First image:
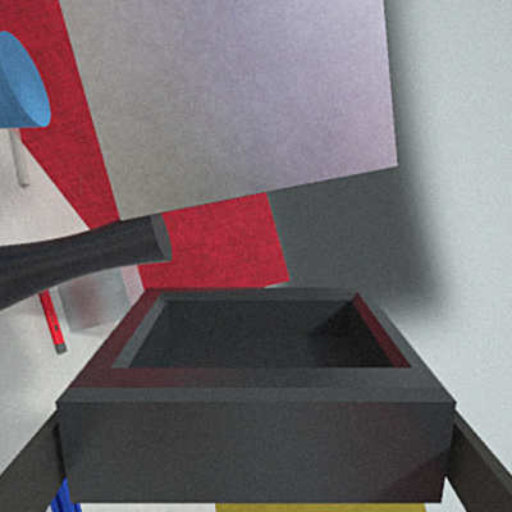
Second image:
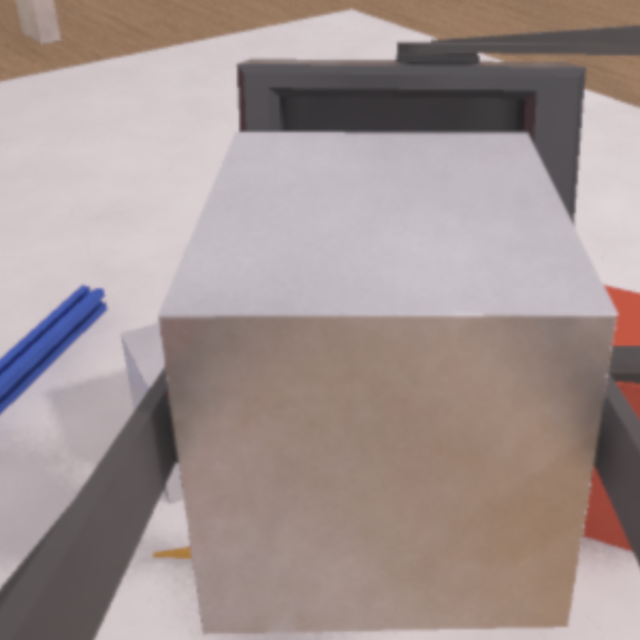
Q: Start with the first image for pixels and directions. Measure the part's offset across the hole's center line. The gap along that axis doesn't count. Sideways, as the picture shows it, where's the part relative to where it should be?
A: Too far left

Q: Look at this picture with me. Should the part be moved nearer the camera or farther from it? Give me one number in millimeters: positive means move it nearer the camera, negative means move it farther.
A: +4 mm

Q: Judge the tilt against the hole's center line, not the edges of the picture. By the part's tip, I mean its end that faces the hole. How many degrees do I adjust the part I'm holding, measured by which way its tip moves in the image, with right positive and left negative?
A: -10.8°

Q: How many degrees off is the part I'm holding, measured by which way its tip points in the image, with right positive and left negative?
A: 10.8°
